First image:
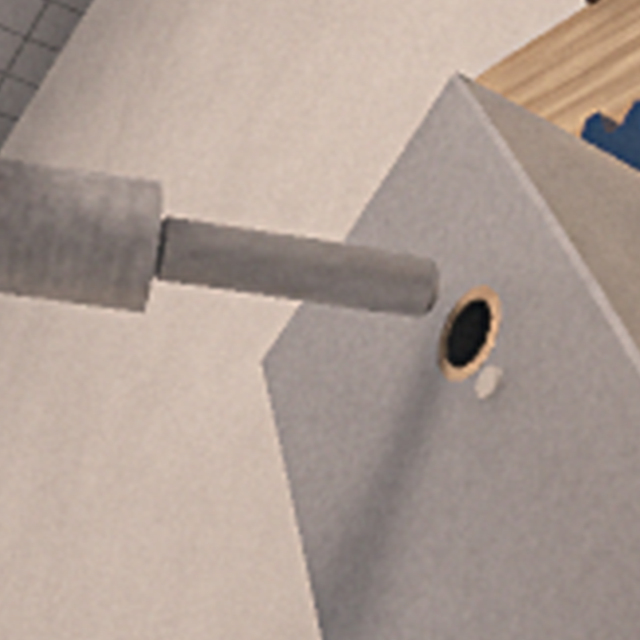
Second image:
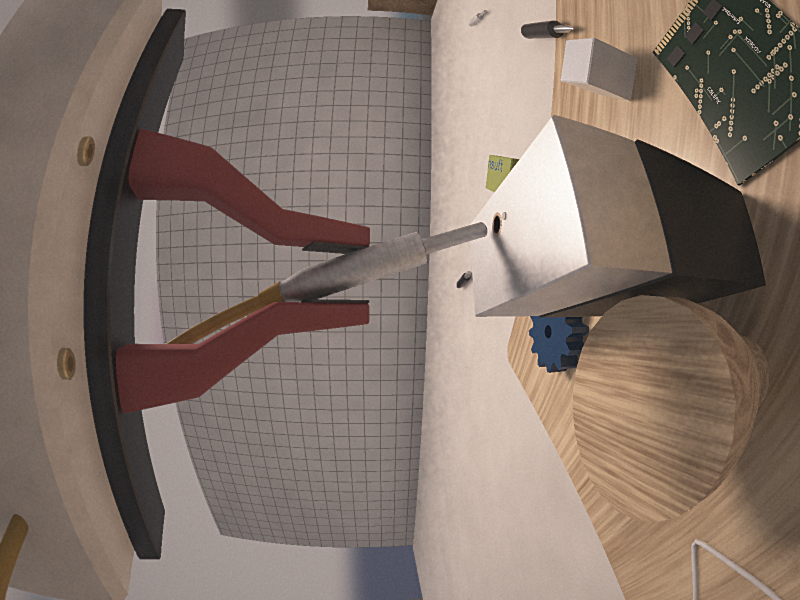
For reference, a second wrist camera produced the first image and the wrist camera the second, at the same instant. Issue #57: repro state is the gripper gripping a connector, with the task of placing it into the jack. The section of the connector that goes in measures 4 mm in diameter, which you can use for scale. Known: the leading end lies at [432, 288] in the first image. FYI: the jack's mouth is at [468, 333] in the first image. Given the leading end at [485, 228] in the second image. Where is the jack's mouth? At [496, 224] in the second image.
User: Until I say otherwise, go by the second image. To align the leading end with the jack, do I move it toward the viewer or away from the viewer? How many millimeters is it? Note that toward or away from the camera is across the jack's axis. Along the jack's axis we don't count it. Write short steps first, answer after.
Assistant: The second image: leading end at [485, 228], jack at [496, 224]
The first image: leading end at [432, 288], jack at [468, 333]
Let g be the gap along the axis, d the offset away from the second image's camera, and s the offset downward in the second image
s ≈ 1.3 mm
In the second image it looks 3.0 mm out along the axis: 0.92 g + 0.39 d = 3.0
In the first image it looks -1.7 mm across the axis (down is positive): -0.76 d + 0.64 s = -1.7
Solving: g = 1.8 mm, d = 3.3 mm
Answer: 3.3 mm toward
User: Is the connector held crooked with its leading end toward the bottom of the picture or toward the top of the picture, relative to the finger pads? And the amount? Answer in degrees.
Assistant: 19 degrees up
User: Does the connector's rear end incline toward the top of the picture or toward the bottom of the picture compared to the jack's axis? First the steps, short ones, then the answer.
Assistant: Leading end at [485, 228]
50 mm back along its center line: [297, 288]
If it were straight, that would be at [288, 224]
The difference has a component of 63.2 px toward the bottom of the picture
At about 4.03 px/mm, that's 63.2 / 4.03 = 15.7 mm
Its rear end leans asin(15.7 / 50) = 18° that way, so its leading end points toward the top of the picture
Answer: Down
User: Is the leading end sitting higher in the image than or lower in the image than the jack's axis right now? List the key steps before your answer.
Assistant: Leading end at [485, 228], jack at [496, 224]
Gap along the axis ≈ 1.9 mm
Pushed straight in, it lands at [491, 229]
Its miss has a component of 5.0 px toward the bottom of the picture
Scale that way ≈ 3.85 px/mm
Offset = 5.0 / 3.85 = 1.3 mm
Answer: Lower
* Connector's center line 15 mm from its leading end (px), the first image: [200, 253]
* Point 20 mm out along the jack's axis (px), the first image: [185, 212]
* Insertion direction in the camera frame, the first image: [0.91, 0.35, 0.24]
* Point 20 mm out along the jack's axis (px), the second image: [419, 219]
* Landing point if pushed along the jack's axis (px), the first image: [455, 298]
